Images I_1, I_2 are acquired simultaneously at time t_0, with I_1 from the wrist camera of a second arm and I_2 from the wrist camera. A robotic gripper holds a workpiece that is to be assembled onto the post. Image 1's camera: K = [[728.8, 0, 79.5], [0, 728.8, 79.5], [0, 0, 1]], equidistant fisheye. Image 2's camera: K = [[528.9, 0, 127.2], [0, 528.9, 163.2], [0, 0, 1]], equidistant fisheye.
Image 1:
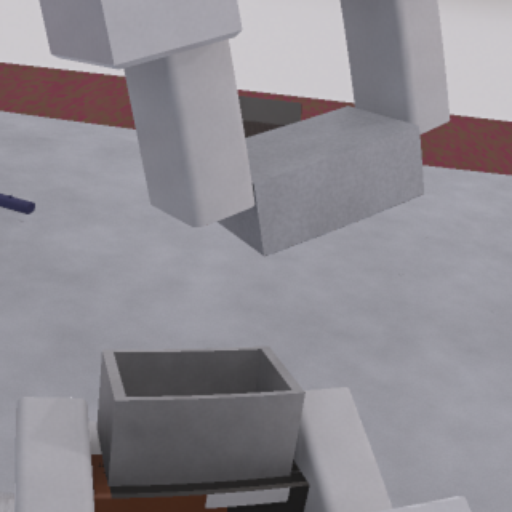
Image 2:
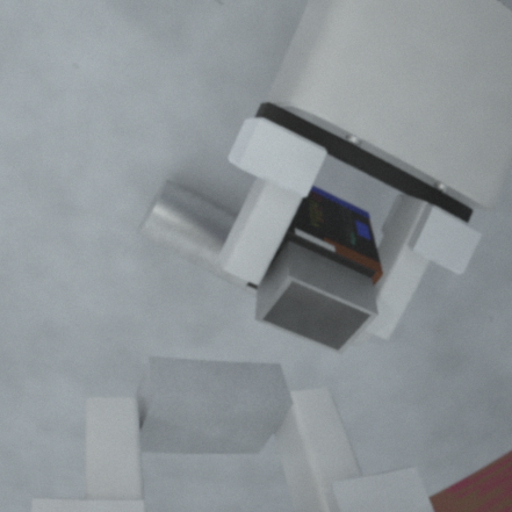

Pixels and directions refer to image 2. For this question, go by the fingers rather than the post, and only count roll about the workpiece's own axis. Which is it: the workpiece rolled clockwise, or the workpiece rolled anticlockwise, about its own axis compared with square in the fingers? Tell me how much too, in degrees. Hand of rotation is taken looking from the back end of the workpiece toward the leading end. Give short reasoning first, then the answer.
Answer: Across its leading end, its midline runs from (138, 384) to (264, 390)
Square in the fingers, that would run from (137, 389) to (266, 385)
So it's rolled about 8° clockwise
=> Clockwise, 8°
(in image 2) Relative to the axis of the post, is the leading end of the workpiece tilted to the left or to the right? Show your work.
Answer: Leading end at (203, 388)
10 mm back along its center line: (208, 416)
If it were straight, that would be at (198, 415)
The difference has a component of 10.1 px to the right
At about 3.6 px/mm, that's 10.1 / 3.6 = 2.8 mm
Its back end leans asin(2.8 / 10) = 16° that way, so its leading end points to the left
=> Left
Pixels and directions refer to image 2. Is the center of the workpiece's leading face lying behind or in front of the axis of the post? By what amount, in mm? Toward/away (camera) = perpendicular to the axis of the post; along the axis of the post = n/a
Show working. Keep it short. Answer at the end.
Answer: Image 2: leading end at (203, 388), post at (317, 317)
Image 1: leading end at (315, 207), post at (199, 371)
Let g be the gap along the axis, d the offset away from image 2's camera, and s the offset to the right in image 2
s ≈ -32.8 mm
In image 2 it looks 18.7 mm out along the axis: 0.69 g + 0.71 d + 0.1 s = 18.7
In image 1 it looks 20.9 mm across the axis (right is positive): -0.69 d - 0.73 s = 20.9
Solving: g = 27.3 mm, d = 4.4 mm
=> Behind, 4.4 mm
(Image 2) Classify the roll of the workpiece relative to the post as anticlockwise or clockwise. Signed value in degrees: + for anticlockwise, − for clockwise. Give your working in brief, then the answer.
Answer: Across its leading end, its midline runs from (138, 384) to (264, 390)
Matched to the post, that would run from (141, 377) to (259, 396)
So it's rolled about 9° anticlockwise
=> 9
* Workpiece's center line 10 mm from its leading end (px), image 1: (310, 162)
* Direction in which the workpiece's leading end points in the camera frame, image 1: [0.21, 0.96, 0.17]
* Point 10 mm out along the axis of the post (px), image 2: (318, 340)
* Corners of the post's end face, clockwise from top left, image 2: (288, 275), (378, 314), (340, 354), (254, 319)
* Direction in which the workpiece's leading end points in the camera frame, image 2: [-0.04, -0.47, 0.88]
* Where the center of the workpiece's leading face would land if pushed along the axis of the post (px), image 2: (215, 324)
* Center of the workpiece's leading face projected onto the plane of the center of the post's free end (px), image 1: (300, 328)
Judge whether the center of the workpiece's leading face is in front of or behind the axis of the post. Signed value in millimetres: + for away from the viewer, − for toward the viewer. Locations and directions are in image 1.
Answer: 27.2
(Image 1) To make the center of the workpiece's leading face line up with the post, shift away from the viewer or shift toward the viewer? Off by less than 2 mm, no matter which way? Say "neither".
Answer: Toward
